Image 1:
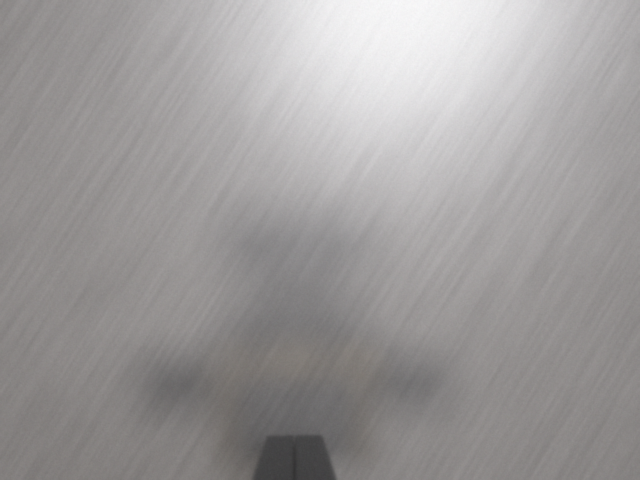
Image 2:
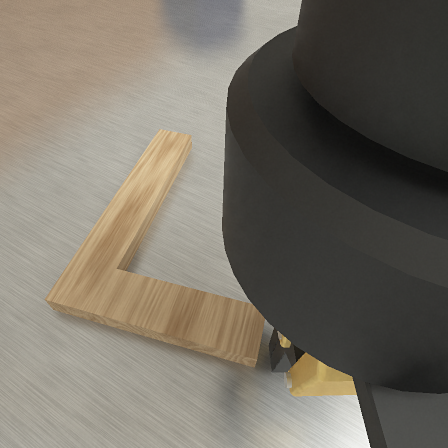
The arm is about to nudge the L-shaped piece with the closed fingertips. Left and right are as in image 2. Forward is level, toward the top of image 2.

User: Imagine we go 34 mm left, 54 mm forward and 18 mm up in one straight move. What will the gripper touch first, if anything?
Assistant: The L-shaped piece
